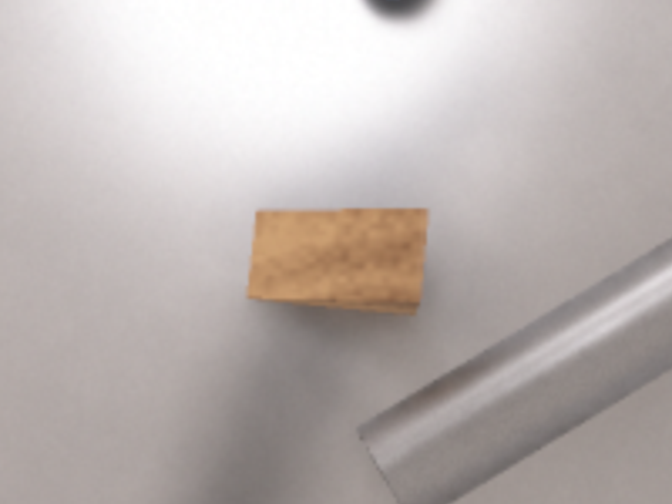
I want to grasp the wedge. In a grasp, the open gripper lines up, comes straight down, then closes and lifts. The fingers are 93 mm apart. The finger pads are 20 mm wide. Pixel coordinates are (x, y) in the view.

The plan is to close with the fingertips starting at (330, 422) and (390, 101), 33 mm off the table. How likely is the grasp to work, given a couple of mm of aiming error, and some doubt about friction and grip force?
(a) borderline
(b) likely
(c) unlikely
a
